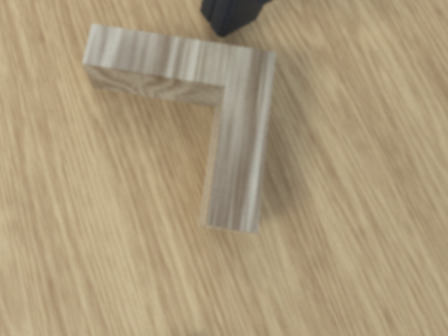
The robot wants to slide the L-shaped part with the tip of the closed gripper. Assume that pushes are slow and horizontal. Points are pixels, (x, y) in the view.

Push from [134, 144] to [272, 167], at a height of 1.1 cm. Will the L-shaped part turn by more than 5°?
Yes
